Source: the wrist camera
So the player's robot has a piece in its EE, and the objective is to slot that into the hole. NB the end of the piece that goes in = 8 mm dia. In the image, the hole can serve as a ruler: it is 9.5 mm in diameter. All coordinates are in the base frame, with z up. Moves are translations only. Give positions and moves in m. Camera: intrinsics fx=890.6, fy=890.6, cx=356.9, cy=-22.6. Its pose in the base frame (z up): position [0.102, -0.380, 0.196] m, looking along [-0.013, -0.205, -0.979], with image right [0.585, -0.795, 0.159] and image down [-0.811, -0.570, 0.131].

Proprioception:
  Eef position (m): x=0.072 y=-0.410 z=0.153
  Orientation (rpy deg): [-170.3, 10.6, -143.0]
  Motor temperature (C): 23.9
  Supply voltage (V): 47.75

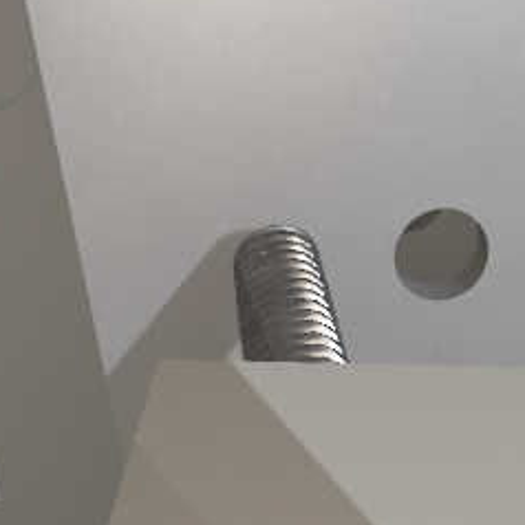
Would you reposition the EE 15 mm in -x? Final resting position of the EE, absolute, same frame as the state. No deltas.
x=0.057 y=-0.410 z=0.153
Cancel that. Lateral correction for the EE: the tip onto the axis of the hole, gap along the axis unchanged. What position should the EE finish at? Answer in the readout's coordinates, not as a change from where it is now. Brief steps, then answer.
Now at x=0.072 y=-0.410 z=0.153
Move by x=0.008 y=-0.014 z=0.000
x: 0.072 + 0.008 = 0.080
y: -0.410 - 0.014 = -0.424
z: 0.153 + 0.000 = 0.153
Final answer: x=0.080 y=-0.424 z=0.153
